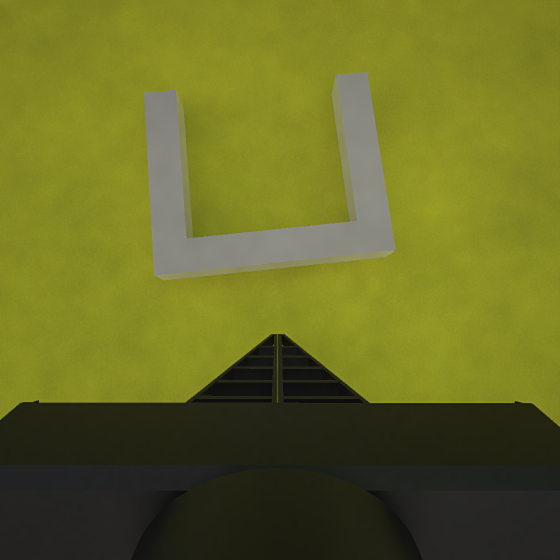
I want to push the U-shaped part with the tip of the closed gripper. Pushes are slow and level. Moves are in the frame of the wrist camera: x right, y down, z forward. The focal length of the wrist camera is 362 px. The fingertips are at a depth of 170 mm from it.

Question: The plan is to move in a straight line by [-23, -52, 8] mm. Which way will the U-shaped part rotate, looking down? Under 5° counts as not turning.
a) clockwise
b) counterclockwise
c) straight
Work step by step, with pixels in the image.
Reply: The push goes from [277, 338] to [231, 229].
In the image, it goes mostly up.
The center of mass is at [268, 197].
The push's line passes left of the center of mass.
Pushing up, left of the center of mass, turns it clockwise.
Answer: a
